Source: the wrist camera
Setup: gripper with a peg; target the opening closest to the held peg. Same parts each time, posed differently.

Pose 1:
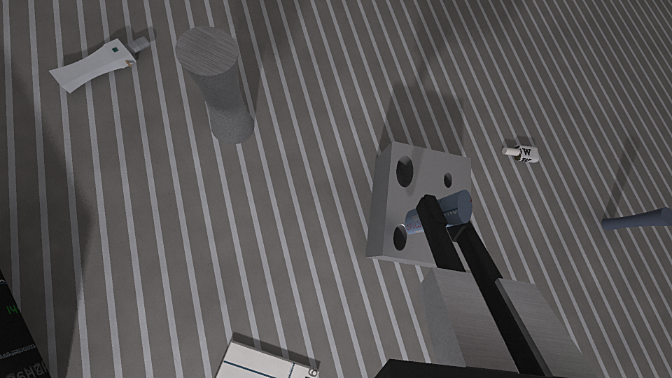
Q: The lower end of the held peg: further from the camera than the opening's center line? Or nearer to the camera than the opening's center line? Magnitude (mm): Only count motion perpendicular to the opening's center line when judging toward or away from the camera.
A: 3.5 mm further
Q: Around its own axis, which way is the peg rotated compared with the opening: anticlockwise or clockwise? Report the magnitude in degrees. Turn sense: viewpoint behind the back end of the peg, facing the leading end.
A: 0.6° clockwise
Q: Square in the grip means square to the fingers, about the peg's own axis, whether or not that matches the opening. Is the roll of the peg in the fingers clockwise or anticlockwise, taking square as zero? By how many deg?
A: 0.0°
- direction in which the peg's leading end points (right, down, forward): [-0.18, 0.24, 0.95]

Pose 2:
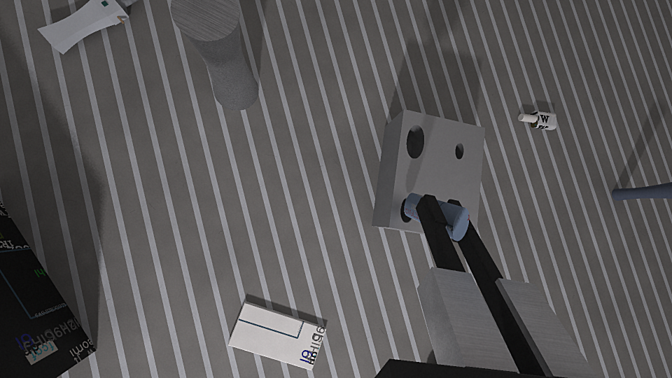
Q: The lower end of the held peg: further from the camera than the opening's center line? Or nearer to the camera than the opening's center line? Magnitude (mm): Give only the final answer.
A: 2.6 mm nearer
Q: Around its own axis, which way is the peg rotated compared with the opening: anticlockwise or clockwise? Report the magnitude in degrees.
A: 1.4° clockwise
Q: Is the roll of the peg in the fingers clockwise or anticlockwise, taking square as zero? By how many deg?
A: 0.3° clockwise
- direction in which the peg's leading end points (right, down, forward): [-0.15, -0.11, 0.98]

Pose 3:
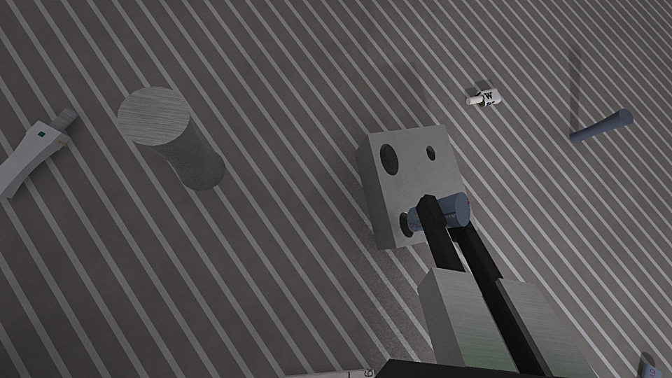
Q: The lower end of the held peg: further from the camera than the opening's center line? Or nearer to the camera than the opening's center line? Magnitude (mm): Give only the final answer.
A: 2.4 mm nearer
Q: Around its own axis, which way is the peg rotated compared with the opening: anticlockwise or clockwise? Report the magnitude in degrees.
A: 13.7° clockwise
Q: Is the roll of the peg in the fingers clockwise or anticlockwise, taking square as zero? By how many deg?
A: 7.4° anticlockwise
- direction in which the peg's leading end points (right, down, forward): [-0.13, 0.19, 0.97]

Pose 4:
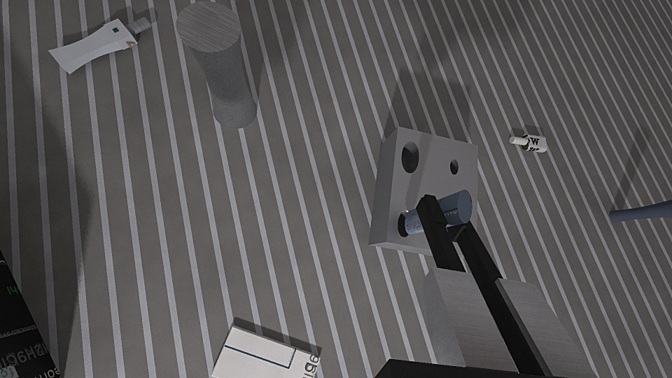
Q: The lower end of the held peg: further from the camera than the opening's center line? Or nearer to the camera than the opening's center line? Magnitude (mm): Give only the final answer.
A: 0.0 mm
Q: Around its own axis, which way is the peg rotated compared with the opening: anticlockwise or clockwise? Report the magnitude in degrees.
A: 0.0°
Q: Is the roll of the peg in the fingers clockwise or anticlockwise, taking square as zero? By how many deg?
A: 0.0°
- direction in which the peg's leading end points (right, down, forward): [-0.18, 0.24, 0.95]

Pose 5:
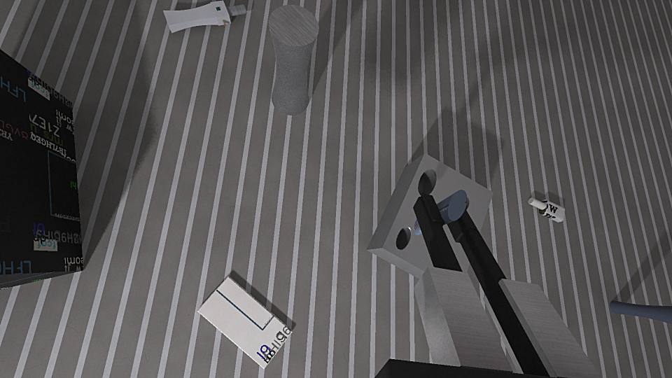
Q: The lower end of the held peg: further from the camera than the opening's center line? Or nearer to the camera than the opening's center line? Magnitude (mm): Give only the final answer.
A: 1.8 mm further
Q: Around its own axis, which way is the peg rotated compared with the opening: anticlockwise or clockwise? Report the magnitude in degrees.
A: 0.7° anticlockwise
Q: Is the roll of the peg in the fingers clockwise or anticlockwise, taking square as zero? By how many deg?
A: 18.0° clockwise
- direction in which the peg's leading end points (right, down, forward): [0.00, 0.27, 0.96]

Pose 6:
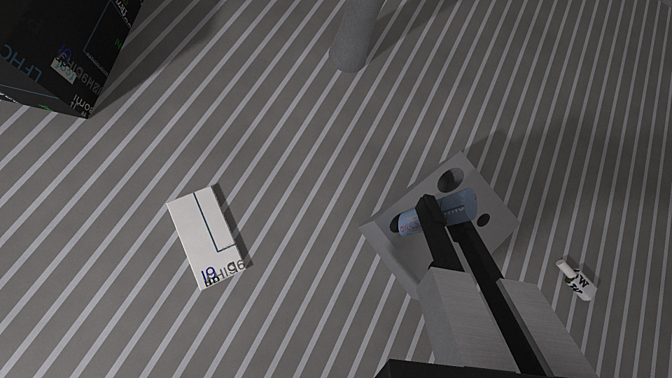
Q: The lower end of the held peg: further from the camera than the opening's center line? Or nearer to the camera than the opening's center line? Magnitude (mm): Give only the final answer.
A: 0.3 mm further
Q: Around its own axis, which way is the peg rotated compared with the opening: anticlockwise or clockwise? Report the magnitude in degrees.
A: 43.2° anticlockwise
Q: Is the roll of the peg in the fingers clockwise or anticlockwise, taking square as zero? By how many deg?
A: 0.3° anticlockwise
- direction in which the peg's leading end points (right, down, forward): [-0.33, 0.29, 0.90]

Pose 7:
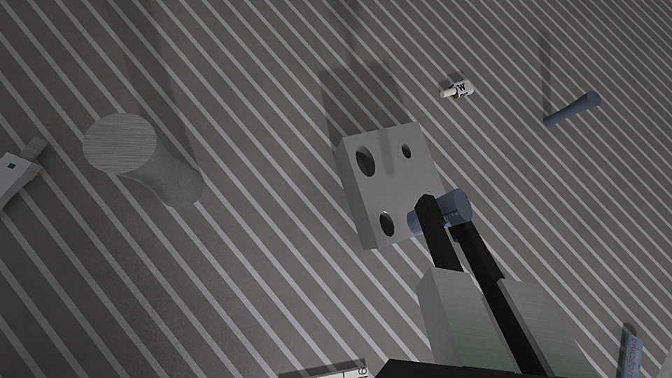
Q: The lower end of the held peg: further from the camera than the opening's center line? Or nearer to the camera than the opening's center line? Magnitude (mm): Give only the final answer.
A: 9.1 mm further
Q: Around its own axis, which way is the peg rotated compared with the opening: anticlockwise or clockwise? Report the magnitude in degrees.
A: 3.0° clockwise
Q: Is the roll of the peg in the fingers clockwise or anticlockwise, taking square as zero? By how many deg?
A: 23.3° anticlockwise
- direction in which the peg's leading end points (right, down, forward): [-0.14, 0.27, 0.95]

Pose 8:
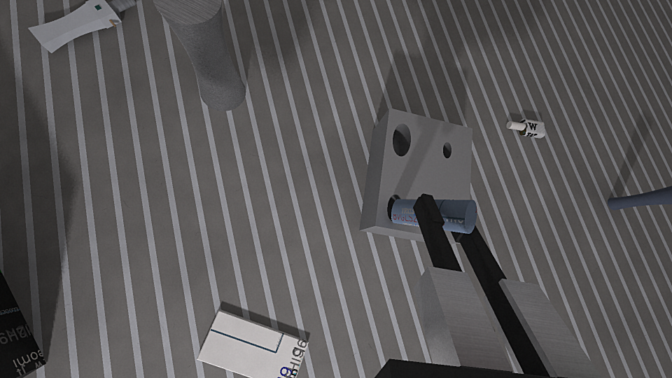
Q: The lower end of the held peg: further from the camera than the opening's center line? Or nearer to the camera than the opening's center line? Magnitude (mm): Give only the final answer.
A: 1.5 mm nearer
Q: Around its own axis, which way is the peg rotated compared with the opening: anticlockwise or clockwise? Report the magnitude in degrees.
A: 0.0°
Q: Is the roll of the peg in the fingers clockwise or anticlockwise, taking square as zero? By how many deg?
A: 1.1° clockwise
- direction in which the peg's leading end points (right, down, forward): [-0.41, 0.03, 0.91]
